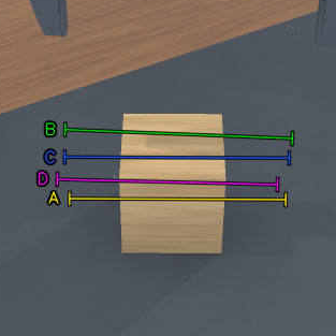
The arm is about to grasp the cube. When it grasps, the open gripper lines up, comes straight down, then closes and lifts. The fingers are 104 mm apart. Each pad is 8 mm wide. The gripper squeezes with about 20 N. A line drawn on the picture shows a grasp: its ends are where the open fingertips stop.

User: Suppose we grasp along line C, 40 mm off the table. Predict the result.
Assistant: It's held firmly, and lifts cleanly.
